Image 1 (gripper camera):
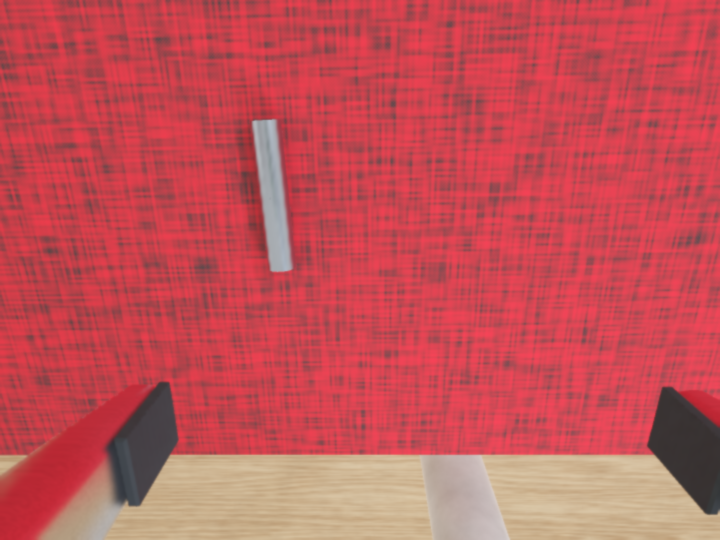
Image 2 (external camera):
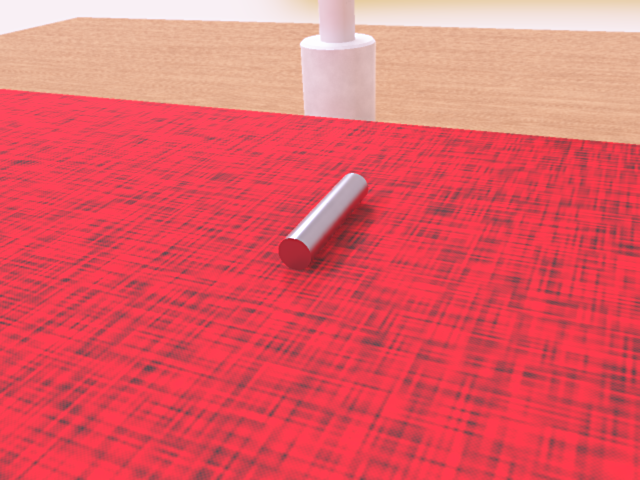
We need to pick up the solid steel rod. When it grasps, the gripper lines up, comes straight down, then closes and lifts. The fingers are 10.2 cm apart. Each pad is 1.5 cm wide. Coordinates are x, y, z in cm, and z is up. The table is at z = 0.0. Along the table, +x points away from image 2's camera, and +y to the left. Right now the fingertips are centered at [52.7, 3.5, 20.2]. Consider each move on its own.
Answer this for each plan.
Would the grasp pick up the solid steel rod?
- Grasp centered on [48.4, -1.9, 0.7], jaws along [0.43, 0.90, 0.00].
Yes.
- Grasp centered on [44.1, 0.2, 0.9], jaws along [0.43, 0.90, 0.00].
Yes.
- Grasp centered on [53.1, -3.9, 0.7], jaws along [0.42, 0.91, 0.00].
Yes.
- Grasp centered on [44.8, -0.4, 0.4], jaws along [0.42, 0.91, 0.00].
Yes.
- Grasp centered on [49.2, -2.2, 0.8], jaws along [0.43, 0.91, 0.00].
Yes.
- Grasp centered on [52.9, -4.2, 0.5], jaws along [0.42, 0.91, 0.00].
Yes.
